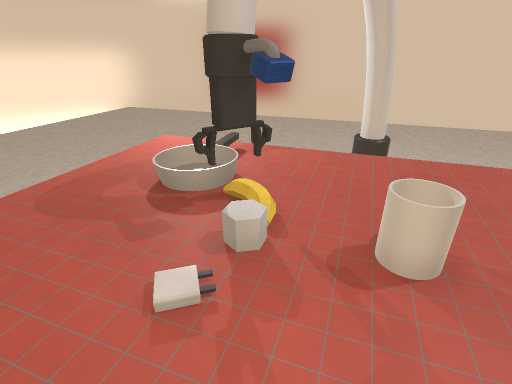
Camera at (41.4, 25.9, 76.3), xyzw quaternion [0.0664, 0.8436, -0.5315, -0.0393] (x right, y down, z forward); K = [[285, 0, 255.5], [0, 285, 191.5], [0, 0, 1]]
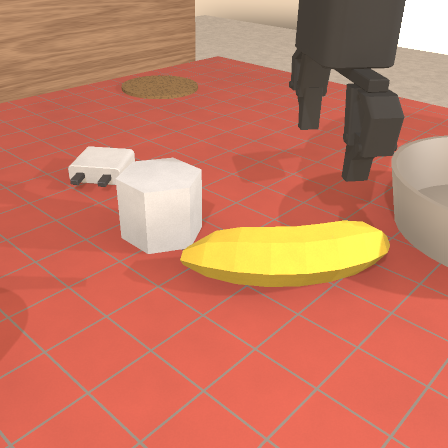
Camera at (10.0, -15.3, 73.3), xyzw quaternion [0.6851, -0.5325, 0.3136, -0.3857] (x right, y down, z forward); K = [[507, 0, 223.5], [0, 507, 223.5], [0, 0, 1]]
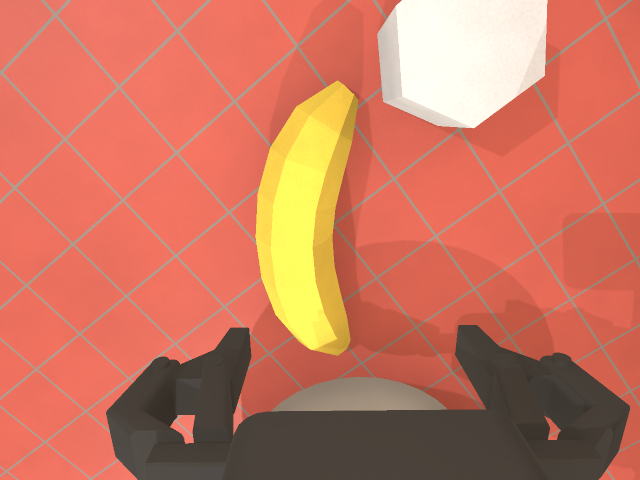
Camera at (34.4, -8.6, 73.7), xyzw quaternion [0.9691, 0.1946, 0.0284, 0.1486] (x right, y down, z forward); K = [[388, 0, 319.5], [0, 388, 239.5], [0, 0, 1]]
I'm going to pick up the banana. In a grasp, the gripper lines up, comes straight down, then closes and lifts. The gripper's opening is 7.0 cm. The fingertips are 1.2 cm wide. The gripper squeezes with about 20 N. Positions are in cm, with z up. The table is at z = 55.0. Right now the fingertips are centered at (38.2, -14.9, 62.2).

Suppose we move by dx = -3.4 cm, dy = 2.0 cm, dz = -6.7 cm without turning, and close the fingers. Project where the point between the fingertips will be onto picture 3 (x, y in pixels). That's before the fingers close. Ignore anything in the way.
(294, 207)

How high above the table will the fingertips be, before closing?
0.5 cm

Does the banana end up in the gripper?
Yes

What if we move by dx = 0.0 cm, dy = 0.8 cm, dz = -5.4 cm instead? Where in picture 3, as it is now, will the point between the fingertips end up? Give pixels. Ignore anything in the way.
(351, 264)

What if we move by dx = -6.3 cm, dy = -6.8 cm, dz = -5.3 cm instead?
(174, 350)

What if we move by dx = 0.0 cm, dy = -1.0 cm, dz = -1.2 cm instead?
(339, 345)
